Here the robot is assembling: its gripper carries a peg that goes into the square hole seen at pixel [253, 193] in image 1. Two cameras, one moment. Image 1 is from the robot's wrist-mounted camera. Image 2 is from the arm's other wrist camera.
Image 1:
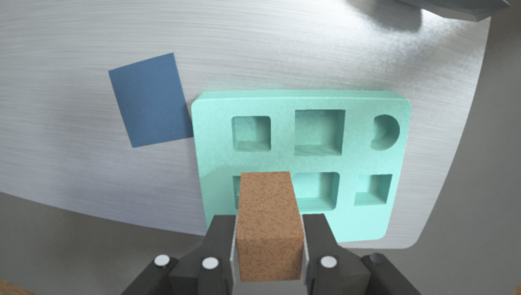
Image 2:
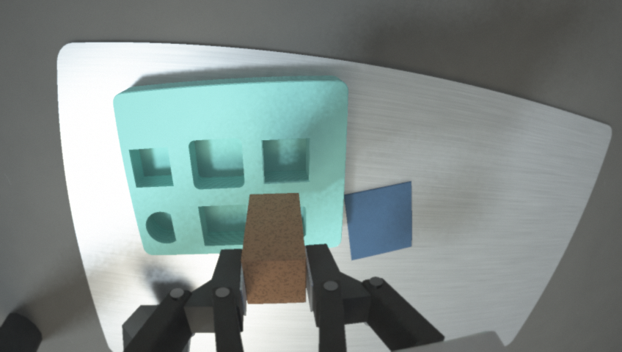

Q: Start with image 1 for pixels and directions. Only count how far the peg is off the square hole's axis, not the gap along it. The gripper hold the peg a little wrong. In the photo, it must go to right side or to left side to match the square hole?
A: Left side

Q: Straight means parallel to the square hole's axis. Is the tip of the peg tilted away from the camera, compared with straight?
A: Yes

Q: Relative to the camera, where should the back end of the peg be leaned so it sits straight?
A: Away from the camera

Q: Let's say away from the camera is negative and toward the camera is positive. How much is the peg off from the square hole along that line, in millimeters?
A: +16.8 mm

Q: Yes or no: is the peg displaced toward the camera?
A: Yes

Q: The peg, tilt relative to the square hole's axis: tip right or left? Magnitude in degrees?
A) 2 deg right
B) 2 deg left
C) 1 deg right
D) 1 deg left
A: B

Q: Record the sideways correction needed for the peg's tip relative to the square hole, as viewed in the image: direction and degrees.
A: Right, 2°

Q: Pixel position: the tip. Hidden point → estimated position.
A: [265, 192]

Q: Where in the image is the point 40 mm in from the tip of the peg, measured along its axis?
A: [269, 248]

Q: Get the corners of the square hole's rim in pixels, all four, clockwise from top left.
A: [232, 176], [274, 176], [274, 209], [235, 210]

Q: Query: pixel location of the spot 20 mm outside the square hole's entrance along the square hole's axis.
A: [252, 215]

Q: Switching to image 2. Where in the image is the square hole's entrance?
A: [286, 161]

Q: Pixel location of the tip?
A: [275, 213]

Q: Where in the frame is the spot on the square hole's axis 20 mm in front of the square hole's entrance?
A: [289, 177]

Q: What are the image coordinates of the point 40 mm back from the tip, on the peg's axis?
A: [275, 271]

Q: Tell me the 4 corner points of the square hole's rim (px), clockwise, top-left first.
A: [262, 140], [309, 138], [309, 180], [264, 183]

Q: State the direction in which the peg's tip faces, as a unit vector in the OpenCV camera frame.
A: [-0.08, -0.44, 0.89]

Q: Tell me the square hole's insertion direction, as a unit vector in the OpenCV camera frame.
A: [-0.12, -0.41, 0.90]

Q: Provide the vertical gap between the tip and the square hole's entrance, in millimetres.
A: 23.3 mm

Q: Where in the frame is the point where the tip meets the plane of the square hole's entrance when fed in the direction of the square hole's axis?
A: [273, 191]

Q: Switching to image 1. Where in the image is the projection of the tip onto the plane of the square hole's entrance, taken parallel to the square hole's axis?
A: [265, 168]

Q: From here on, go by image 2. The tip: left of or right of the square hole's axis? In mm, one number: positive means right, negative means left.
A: -8.1

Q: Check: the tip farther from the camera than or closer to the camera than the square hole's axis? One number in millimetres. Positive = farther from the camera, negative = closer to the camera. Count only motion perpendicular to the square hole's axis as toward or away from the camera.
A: 15.9

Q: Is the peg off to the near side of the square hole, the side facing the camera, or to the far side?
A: far
